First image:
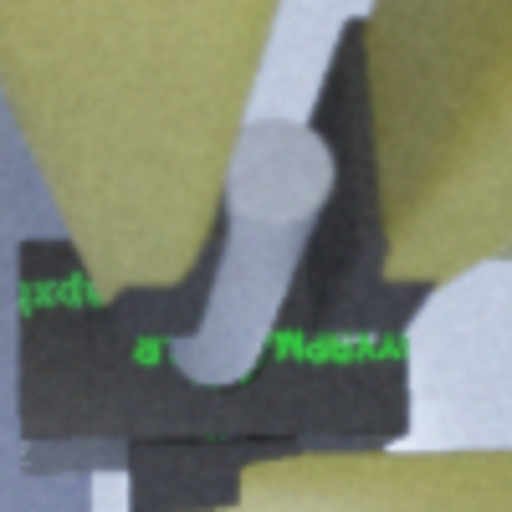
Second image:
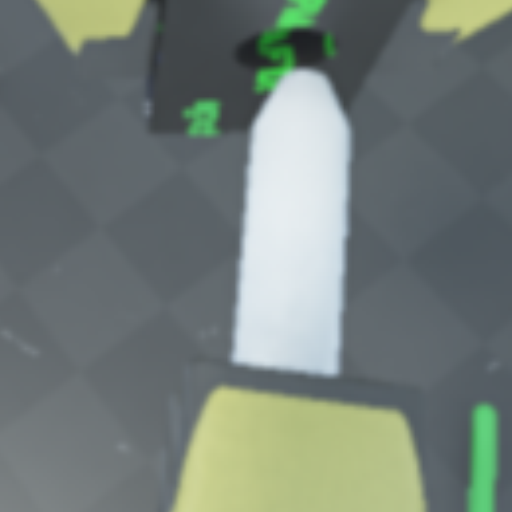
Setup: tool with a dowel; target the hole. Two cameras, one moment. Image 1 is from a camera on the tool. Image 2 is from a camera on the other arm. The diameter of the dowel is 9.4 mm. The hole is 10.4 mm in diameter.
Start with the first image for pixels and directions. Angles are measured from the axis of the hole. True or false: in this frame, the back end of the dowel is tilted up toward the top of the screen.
True
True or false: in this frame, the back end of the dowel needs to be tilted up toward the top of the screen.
False
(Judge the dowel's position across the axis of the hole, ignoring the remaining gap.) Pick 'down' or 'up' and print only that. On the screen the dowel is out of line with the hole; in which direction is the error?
down
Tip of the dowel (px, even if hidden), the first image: (208, 361)
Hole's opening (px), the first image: (223, 346)
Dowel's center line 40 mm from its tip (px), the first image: (264, 195)
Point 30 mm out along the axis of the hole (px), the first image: (266, 277)
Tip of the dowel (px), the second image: (304, 80)
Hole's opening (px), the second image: (284, 50)
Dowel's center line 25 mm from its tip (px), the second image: (288, 317)
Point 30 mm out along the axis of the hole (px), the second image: (311, 341)
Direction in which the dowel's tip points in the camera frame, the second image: [0.14, -0.93, 0.34]
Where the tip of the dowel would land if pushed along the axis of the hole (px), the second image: (302, 58)
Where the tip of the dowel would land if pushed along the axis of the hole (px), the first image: (205, 366)
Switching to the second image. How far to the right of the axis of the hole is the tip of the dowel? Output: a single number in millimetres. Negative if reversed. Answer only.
+2
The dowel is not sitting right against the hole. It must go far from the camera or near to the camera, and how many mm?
Near to the camera, by 2 mm.
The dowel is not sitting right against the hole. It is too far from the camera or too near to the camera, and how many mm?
Too far from the camera, by 2 mm.
